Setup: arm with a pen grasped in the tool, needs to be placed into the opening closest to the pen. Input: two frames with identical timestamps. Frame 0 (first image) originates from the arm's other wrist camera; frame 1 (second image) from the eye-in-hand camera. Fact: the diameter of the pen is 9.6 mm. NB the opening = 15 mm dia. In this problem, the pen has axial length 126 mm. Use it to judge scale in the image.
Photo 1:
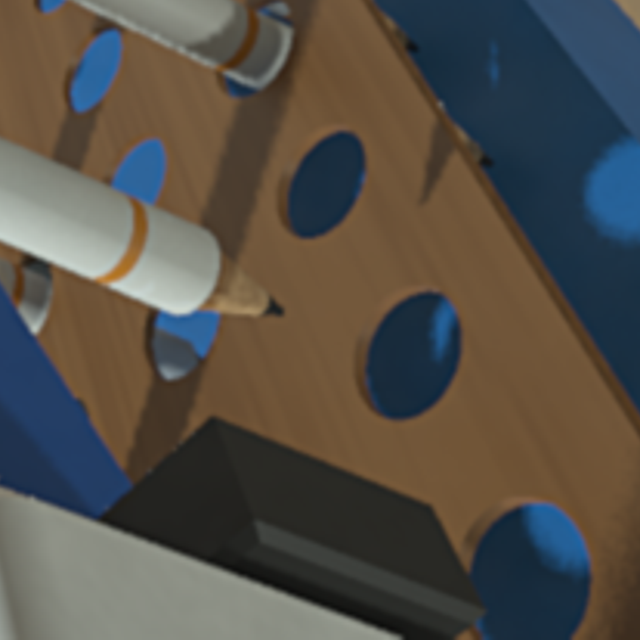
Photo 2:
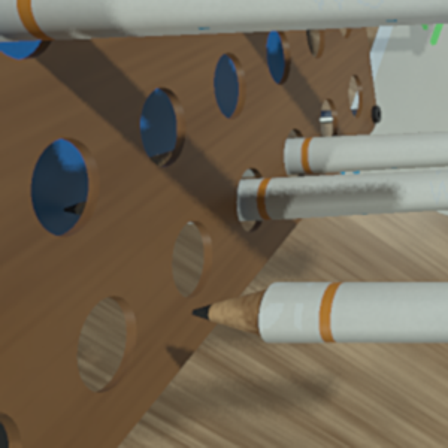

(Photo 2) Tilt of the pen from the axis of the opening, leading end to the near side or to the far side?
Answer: far side

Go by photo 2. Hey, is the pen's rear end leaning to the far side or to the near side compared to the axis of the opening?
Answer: near side

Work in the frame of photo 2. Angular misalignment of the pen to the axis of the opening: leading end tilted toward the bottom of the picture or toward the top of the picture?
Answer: up

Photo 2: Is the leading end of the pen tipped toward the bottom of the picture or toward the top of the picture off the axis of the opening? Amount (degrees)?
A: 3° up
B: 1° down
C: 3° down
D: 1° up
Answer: A
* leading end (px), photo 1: [281, 312]
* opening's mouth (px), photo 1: [405, 352]
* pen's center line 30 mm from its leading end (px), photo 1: [60, 215]
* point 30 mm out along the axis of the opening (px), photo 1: [178, 249]
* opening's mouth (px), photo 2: [108, 343]
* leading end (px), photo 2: [193, 312]
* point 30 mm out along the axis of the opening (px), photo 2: [296, 332]
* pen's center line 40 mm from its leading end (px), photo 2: [434, 312]
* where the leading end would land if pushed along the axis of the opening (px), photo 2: [112, 317]
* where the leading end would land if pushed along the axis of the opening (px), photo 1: [376, 354]

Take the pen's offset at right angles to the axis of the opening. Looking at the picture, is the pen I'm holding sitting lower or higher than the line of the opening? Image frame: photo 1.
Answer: lower

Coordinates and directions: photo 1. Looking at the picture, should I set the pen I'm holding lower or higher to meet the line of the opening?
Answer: higher
